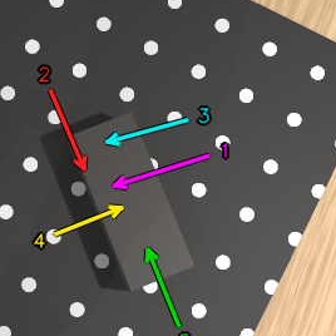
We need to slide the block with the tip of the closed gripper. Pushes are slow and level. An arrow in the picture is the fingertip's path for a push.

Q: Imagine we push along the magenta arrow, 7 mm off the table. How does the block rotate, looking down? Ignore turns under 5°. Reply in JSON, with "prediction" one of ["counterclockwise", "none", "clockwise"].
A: {"prediction": "counterclockwise"}
